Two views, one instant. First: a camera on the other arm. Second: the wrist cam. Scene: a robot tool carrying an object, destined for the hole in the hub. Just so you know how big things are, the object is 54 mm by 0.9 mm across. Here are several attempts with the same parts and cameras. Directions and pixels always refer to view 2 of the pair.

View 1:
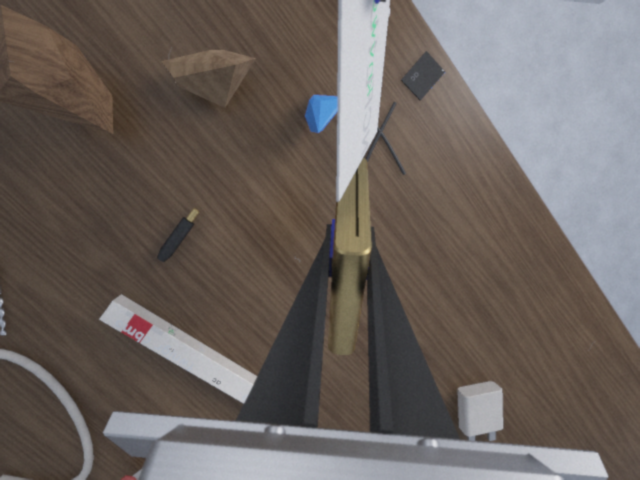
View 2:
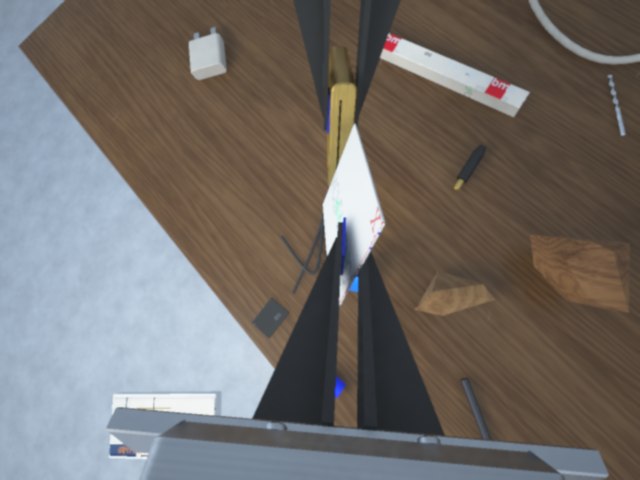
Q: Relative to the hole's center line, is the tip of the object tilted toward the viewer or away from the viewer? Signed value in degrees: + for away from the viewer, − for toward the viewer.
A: 2
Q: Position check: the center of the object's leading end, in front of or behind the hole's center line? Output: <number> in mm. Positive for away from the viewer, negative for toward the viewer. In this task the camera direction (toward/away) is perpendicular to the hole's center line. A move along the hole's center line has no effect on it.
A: 7.8
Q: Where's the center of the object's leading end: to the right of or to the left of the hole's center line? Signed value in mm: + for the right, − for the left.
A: -1.0
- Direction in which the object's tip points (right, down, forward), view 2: [-0.04, -0.65, 0.76]
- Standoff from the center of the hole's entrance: 9.5 mm

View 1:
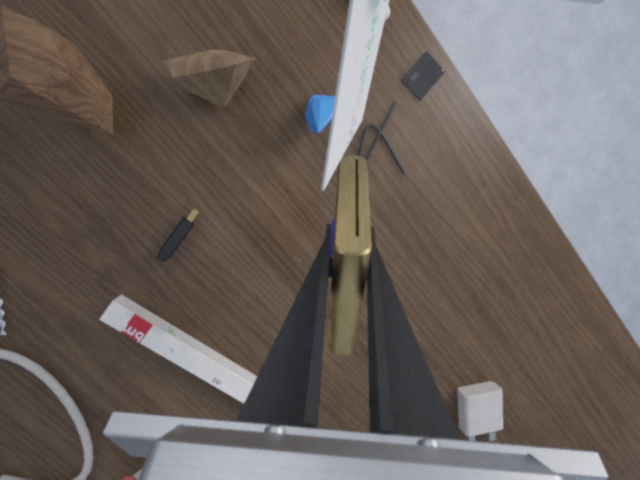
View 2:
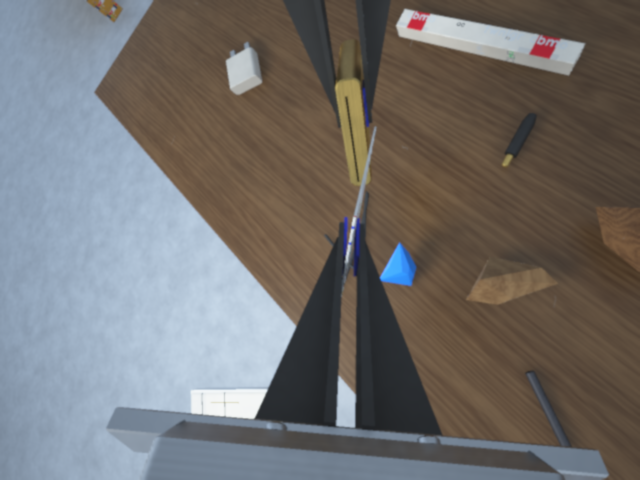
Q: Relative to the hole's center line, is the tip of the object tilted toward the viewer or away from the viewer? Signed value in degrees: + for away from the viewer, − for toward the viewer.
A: 7
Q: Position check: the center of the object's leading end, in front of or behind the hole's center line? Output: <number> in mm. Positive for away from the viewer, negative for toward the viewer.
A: 12.9
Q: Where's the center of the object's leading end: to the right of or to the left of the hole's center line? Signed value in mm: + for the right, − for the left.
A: 7.9
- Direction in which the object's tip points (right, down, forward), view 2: [0.21, -0.61, 0.77]
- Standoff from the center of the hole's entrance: 11.0 mm
